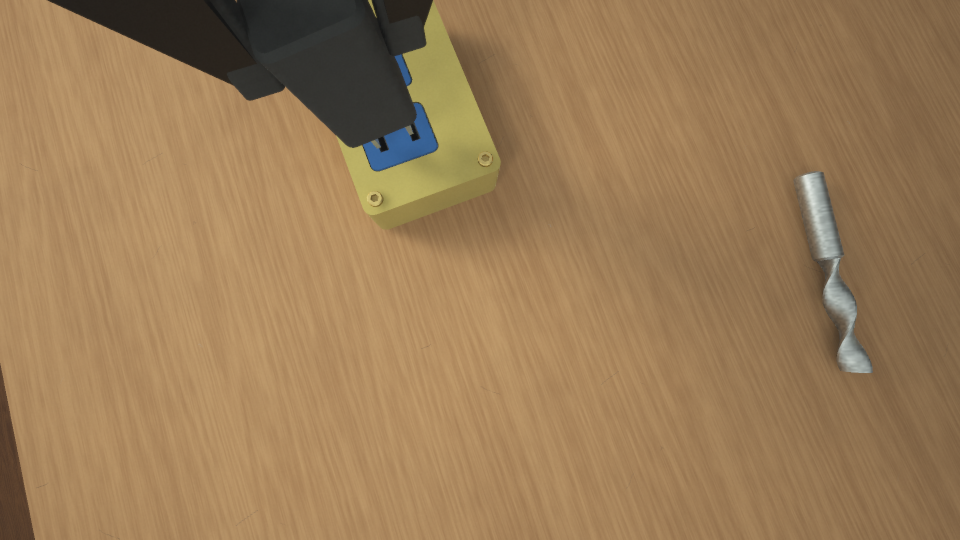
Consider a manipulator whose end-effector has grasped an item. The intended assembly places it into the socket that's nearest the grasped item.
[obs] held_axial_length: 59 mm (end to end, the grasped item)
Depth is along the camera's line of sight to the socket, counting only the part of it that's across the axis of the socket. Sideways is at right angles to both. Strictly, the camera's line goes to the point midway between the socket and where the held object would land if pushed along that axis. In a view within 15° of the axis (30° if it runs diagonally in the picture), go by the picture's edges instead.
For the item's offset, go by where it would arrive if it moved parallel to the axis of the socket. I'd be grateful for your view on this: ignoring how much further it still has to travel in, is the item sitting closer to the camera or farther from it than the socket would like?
closer
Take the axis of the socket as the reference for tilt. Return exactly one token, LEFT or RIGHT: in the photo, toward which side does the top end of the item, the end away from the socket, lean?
LEFT
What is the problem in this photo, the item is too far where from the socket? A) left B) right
A
